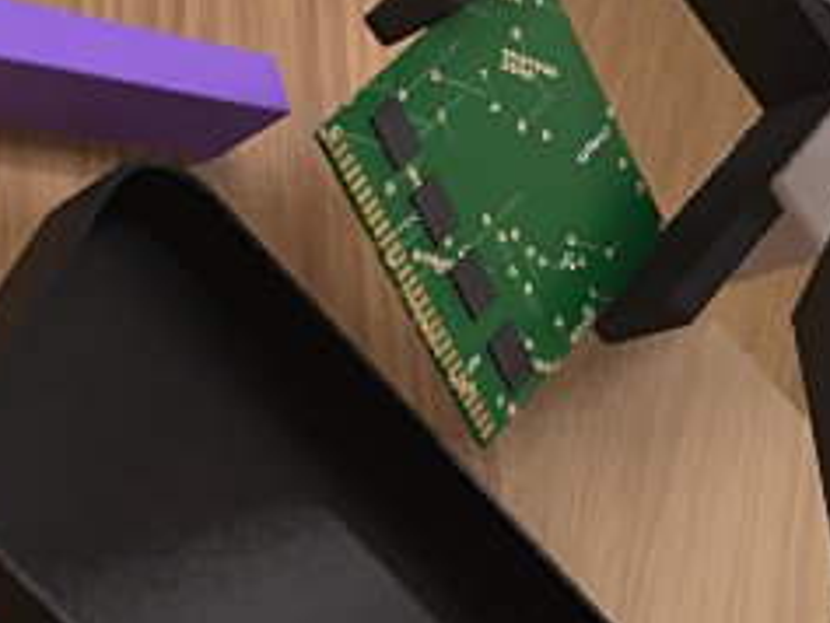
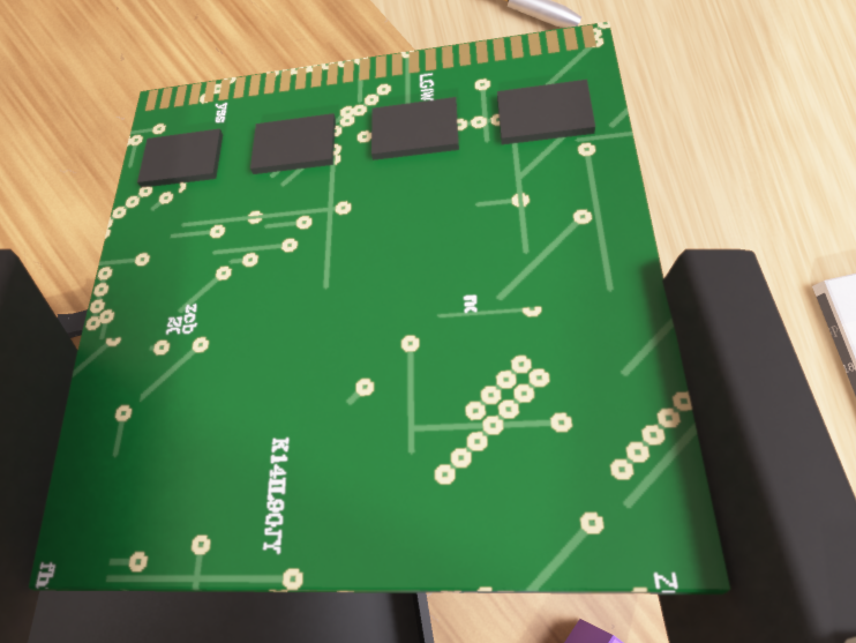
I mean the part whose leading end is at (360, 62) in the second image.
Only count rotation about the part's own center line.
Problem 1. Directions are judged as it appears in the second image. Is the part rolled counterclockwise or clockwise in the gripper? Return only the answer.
counterclockwise
